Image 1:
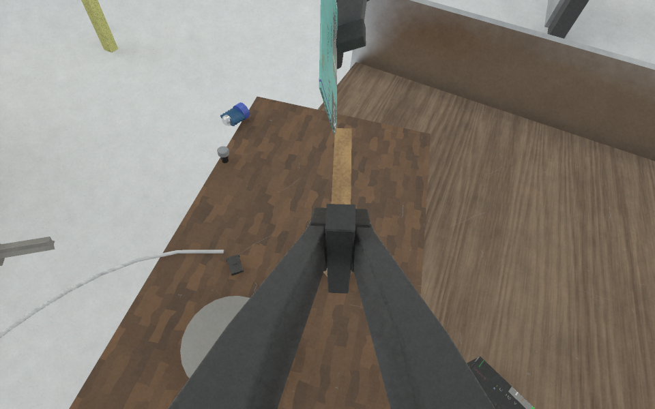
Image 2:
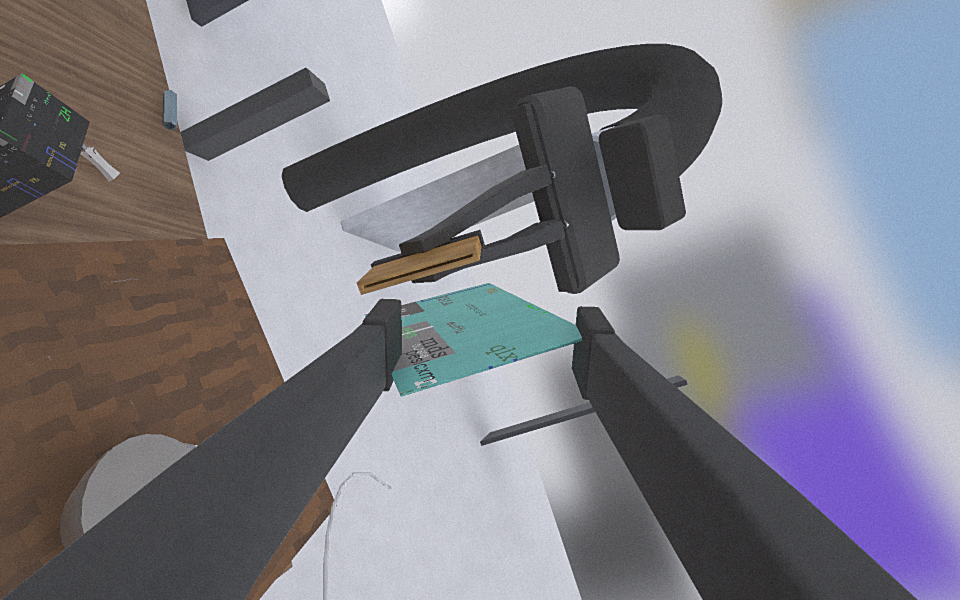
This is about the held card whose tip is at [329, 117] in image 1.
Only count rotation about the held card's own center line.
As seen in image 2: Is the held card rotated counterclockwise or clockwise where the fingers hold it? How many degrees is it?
Counterclockwise, 13 degrees
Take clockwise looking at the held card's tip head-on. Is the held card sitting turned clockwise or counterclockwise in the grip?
Clockwise
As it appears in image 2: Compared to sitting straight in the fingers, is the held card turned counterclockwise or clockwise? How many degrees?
Counterclockwise, 13 degrees
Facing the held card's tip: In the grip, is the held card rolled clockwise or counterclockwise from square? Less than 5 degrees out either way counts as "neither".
Clockwise
